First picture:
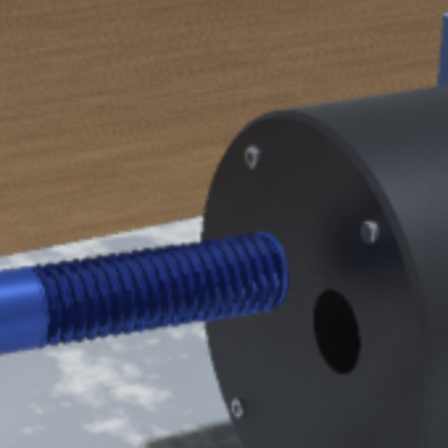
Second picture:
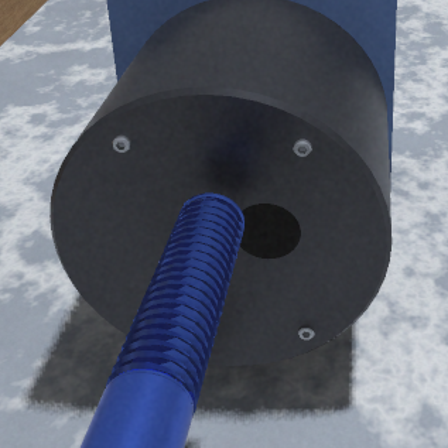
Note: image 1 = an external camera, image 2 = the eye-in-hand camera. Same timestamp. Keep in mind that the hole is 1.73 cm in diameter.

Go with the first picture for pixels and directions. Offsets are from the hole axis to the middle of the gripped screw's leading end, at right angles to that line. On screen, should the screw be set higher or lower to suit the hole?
lower

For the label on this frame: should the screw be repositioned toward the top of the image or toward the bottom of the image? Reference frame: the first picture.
Bottom

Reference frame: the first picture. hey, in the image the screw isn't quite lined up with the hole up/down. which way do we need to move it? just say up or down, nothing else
down

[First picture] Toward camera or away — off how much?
5 mm away from the camera.

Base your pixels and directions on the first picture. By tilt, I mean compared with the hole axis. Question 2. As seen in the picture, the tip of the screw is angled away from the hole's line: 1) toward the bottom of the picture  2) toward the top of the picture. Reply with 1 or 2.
1

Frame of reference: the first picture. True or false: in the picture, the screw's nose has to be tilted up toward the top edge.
True
